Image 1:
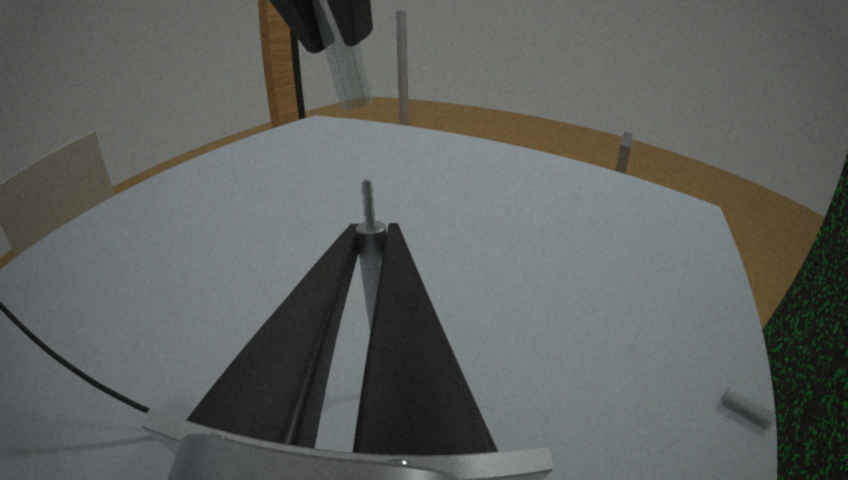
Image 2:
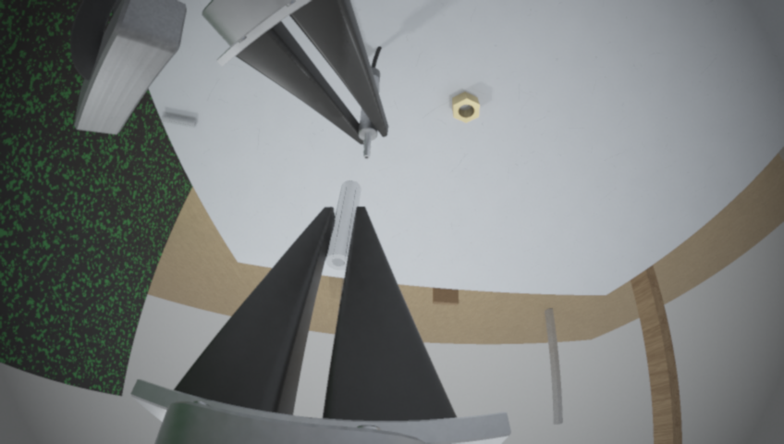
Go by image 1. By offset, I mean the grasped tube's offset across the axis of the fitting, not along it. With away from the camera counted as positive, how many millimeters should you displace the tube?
11.9 mm
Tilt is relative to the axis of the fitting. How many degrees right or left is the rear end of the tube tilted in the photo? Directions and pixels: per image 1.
10° left.
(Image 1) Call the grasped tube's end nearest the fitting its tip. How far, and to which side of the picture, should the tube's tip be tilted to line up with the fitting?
10° to the left
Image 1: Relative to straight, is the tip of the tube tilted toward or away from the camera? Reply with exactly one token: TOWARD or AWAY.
AWAY
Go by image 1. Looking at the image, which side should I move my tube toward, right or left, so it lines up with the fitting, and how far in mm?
Right, 1.5 mm
